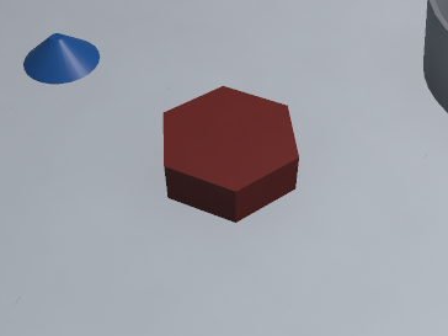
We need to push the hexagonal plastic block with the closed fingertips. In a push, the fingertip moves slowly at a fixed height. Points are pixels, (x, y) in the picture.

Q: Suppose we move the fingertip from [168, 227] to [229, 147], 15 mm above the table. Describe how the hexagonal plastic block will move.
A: It slides along with almost no turn.
